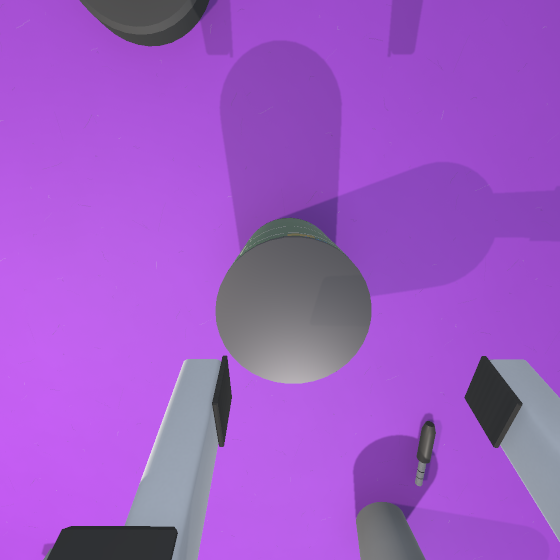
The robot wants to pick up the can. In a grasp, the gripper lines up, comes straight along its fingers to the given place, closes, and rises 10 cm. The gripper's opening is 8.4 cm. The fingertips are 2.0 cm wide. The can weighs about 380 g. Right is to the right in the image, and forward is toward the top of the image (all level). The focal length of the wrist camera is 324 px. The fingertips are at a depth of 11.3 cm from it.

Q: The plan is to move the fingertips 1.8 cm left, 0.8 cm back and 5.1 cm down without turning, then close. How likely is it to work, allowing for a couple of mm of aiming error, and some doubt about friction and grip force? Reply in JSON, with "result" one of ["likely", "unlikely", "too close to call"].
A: {"result": "likely"}
